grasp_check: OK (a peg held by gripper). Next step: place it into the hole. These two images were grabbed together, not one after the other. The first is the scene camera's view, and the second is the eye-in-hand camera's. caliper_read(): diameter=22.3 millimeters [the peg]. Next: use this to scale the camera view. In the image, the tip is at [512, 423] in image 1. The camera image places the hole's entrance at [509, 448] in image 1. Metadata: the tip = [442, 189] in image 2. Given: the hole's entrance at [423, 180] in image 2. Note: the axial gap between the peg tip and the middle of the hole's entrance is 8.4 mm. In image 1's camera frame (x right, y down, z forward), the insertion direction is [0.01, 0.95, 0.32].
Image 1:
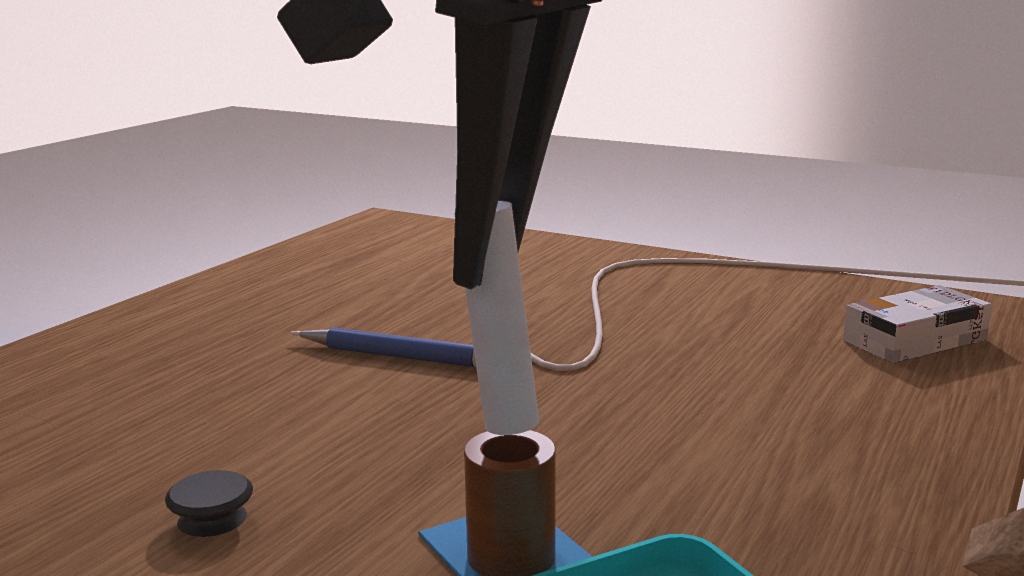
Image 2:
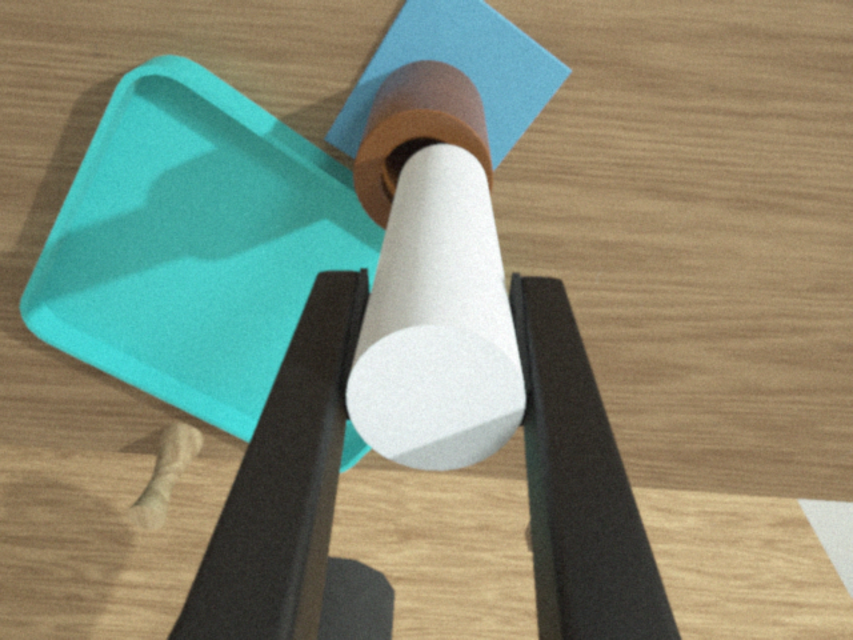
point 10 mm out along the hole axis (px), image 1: [509, 425]
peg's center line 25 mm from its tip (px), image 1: [504, 366]
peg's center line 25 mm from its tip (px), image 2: [441, 223]
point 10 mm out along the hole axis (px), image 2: [421, 196]
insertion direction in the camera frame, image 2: [0.03, -0.58, 0.81]
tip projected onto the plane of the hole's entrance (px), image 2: [442, 176]
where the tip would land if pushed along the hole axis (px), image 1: [512, 442]

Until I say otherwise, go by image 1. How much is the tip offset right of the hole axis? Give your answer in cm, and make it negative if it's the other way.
0.11

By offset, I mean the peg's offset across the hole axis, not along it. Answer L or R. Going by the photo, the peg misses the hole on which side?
R

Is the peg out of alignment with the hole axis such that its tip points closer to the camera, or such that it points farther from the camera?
closer

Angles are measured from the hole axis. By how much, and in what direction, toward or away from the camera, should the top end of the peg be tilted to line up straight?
2.8° toward the camera

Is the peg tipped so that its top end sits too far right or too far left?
left

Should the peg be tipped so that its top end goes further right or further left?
right

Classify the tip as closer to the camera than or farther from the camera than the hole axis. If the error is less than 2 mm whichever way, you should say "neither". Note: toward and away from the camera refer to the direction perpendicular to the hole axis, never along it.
farther

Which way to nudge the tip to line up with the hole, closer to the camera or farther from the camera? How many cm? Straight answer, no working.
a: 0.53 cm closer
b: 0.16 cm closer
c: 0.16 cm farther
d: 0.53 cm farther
a

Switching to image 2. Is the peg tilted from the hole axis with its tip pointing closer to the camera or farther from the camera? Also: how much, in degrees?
7.1° farther

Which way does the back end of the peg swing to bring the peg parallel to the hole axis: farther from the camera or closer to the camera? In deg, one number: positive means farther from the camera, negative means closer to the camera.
7.1
